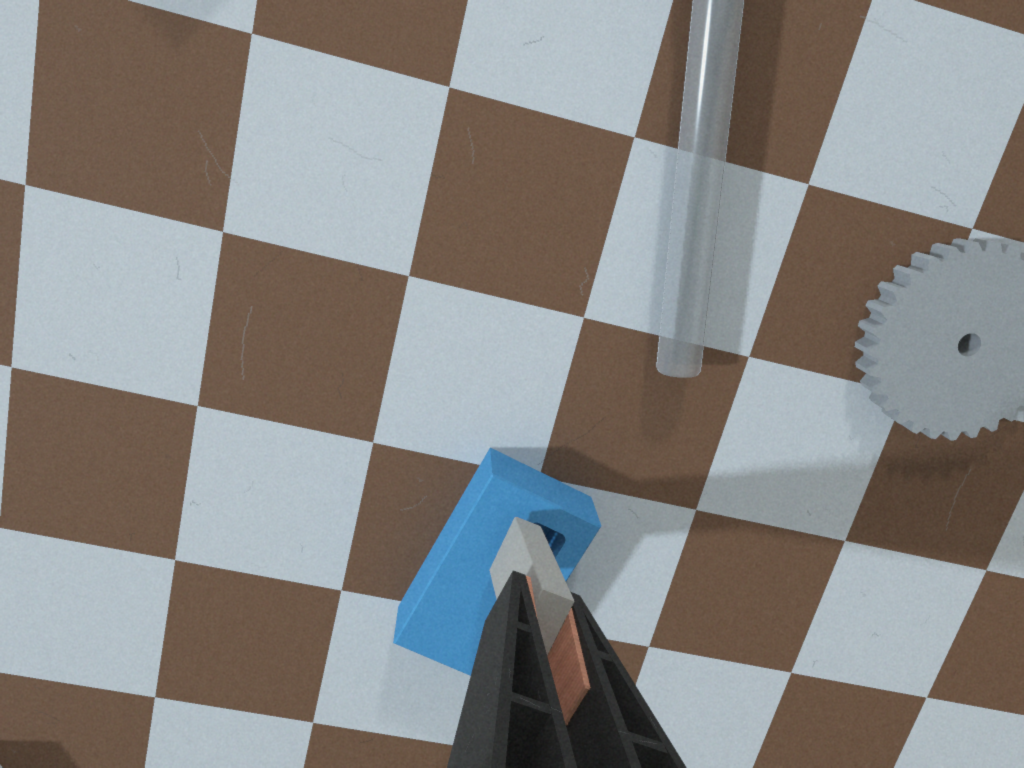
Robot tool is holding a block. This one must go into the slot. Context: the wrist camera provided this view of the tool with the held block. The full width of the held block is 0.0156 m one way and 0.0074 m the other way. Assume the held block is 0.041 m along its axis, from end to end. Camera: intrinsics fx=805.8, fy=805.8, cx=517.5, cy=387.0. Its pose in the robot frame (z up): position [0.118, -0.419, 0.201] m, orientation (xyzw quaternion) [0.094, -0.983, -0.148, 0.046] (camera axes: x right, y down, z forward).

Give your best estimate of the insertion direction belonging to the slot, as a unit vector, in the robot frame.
[0.00, 0.00, -1.00]

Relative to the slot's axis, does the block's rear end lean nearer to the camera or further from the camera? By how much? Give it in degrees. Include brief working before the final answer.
If it were straight, the block would be seen about 29° from end-on
It's seen about 24° from end-on
Its rear end leans 29 - 24 = 5° nearer to the camera, so its tip points further from the camera
=> nearer, 5°

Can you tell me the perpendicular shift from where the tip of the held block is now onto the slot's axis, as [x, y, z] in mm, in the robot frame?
[-5.6, 4.0, 0.0]

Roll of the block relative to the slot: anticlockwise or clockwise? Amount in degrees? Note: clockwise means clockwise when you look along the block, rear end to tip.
anticlockwise, 3°

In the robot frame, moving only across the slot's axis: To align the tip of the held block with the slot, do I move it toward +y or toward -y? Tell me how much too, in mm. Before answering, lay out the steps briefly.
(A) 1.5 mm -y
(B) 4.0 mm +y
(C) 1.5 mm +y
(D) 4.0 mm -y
Move to the right ≈ 4.0 mm, along [-0.95, -0.32, 0.00]
Move further from the camera ≈ 5.6 mm, along [-0.32, 0.95, 0.00]
y: 4.0 × -0.32 + 5.6 × 0.95 = 4.0 mm
=> B

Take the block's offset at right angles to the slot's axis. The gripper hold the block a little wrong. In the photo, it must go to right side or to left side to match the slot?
Right side

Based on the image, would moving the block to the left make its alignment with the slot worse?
Yes

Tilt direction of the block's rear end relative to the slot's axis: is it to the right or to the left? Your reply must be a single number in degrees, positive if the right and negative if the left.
5

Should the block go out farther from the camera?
Yes

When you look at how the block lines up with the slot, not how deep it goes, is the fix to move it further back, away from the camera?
Yes
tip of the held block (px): (515, 548)
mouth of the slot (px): (532, 557)
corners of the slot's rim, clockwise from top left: (532, 519), (568, 537), (532, 594), (496, 578)
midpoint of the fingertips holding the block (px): (532, 608)
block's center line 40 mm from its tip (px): (541, 625)
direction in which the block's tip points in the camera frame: [-0.14, -0.19, 0.97]
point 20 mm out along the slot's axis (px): (539, 601)
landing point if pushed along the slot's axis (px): (514, 540)
